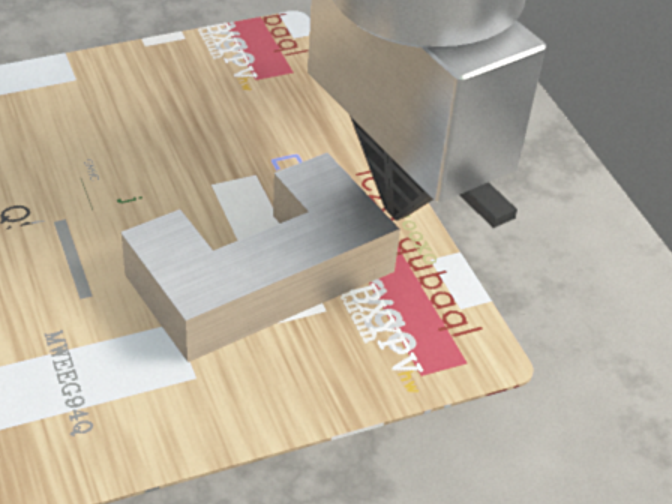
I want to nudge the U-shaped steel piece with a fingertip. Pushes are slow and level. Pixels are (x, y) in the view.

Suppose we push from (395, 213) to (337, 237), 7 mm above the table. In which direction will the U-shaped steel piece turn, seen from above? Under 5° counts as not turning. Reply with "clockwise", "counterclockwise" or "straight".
straight

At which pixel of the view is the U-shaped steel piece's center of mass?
(266, 258)
